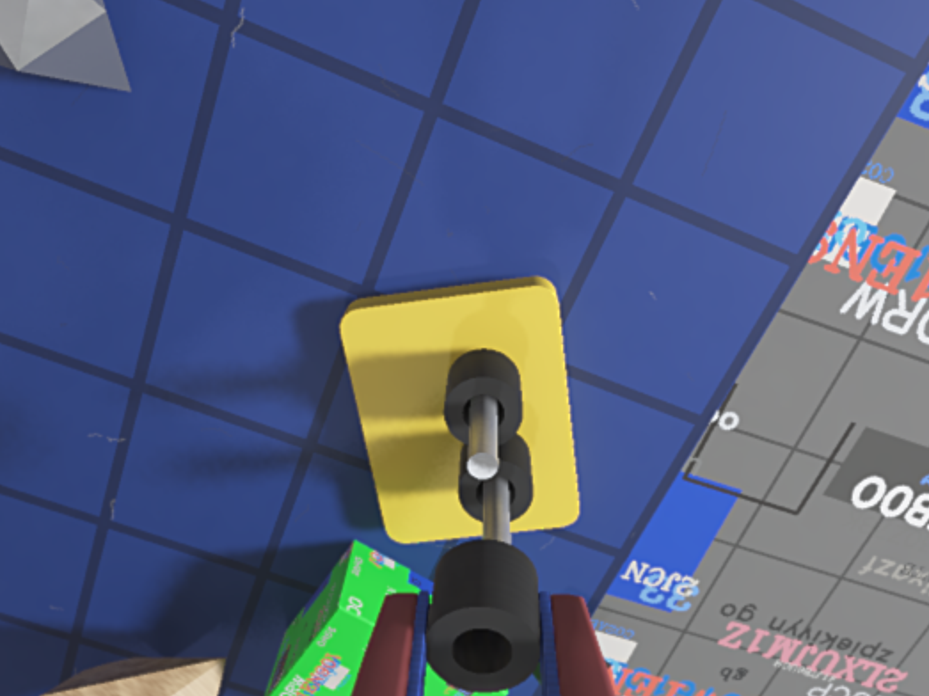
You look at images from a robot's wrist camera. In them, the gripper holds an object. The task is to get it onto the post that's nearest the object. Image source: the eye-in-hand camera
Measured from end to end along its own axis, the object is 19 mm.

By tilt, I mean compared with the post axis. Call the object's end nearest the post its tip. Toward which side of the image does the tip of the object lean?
Right

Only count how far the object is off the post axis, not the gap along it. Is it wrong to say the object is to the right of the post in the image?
No

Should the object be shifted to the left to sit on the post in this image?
Yes

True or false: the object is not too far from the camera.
False

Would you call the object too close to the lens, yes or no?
No
